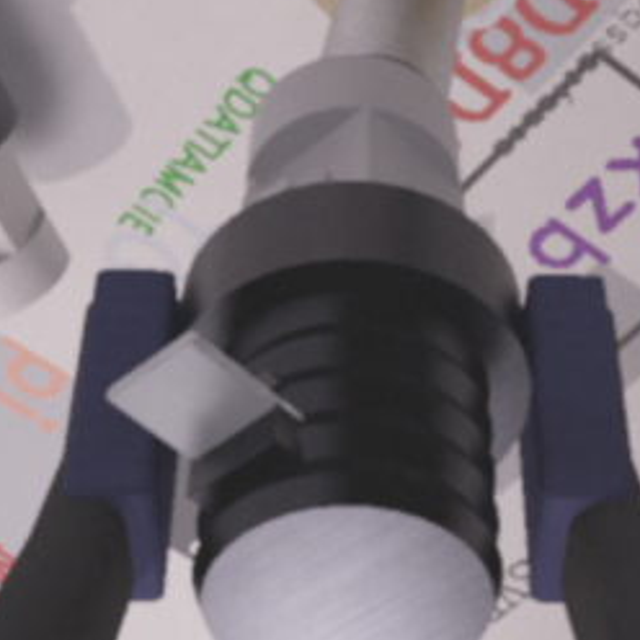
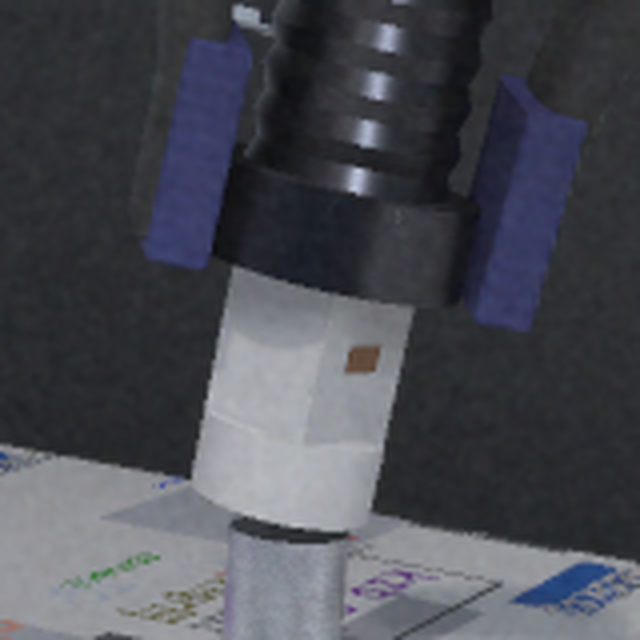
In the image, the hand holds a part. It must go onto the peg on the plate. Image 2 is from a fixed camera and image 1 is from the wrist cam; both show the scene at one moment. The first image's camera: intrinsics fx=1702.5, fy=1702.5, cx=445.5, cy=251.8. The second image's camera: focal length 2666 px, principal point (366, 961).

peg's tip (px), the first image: (375, 115)
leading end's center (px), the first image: (354, 140)
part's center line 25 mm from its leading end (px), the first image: (352, 298)
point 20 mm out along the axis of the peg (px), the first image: (350, 225)
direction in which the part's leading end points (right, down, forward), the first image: [-0.03, -0.63, 0.78]
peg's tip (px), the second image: (290, 528)
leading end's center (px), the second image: (279, 502)
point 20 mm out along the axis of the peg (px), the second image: (303, 360)
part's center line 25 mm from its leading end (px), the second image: (323, 292)
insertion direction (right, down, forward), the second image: [-0.09, 0.92, 0.37]
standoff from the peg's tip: 3 mm
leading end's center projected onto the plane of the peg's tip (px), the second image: (276, 530)
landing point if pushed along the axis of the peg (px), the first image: (358, 123)
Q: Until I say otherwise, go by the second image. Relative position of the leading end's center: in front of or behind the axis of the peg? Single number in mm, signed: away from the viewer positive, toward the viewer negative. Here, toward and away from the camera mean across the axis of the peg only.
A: -1
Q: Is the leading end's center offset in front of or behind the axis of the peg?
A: in front
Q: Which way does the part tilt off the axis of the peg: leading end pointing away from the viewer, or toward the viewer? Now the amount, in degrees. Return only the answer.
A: 1° away
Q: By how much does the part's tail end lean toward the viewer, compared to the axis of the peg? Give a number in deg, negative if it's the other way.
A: 1
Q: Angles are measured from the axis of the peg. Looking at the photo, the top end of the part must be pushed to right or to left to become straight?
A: left
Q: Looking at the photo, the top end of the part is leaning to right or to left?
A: right
